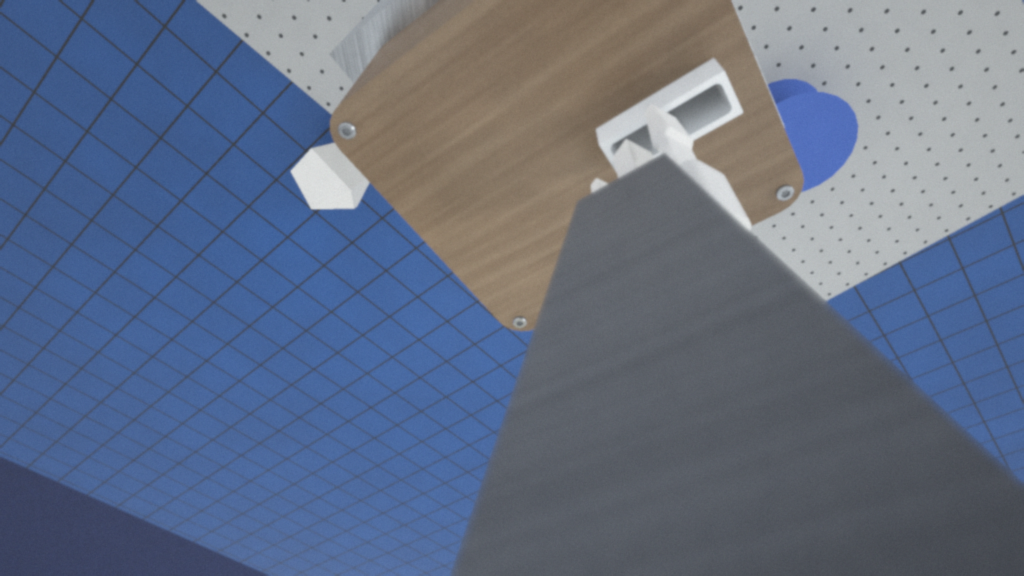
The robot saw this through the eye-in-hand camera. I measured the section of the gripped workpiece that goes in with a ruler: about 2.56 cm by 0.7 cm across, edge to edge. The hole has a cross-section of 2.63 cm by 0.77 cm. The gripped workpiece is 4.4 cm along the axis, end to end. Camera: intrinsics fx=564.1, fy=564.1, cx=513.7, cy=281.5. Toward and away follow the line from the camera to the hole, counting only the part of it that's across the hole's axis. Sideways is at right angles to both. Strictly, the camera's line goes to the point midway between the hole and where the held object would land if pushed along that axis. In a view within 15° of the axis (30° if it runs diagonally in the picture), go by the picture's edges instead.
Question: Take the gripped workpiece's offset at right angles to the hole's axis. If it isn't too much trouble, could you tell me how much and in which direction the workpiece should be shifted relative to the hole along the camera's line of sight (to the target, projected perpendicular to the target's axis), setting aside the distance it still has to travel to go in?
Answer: 1.6 mm toward the camera
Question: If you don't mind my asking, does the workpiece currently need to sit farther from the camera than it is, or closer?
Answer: closer
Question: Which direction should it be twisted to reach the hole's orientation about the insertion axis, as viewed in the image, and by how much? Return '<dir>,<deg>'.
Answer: clockwise,27
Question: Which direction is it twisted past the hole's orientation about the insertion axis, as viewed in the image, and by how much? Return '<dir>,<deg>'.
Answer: counterclockwise,27
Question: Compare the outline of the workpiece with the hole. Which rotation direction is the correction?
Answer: Clockwise
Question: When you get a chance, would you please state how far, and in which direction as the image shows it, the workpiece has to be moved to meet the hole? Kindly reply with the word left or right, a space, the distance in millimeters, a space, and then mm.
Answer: right 9.4 mm
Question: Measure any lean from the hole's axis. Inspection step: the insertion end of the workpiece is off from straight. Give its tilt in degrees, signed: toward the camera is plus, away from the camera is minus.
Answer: 3°
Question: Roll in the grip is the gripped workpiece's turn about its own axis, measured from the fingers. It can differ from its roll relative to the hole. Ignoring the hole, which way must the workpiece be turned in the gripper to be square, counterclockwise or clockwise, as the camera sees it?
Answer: It must be turned clockwise in the gripper.
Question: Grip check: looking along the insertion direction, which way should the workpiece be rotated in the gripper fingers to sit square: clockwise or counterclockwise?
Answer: Clockwise
